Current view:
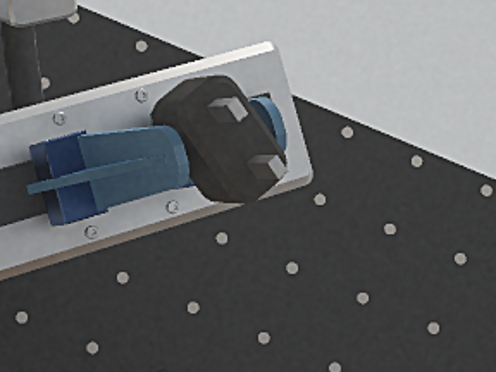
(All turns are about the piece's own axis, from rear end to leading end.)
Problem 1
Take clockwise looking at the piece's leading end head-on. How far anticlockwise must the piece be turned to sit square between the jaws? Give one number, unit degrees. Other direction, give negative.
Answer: -22.3
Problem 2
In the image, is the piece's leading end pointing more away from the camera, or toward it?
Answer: toward
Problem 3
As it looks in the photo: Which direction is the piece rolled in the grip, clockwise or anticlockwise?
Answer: anticlockwise
